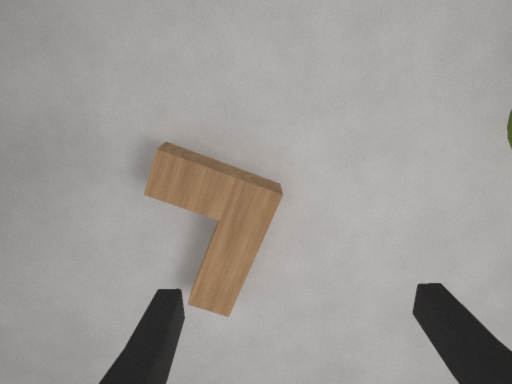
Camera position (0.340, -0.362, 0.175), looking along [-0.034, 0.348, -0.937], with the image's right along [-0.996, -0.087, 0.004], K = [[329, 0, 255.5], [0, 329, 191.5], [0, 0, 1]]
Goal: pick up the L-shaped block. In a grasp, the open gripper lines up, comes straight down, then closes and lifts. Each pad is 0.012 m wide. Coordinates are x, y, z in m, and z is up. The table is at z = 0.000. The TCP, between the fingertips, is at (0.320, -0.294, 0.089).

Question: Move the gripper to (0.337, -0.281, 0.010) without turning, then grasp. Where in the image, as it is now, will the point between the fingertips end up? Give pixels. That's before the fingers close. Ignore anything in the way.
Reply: (248, 225)

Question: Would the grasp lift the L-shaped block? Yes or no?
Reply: Yes
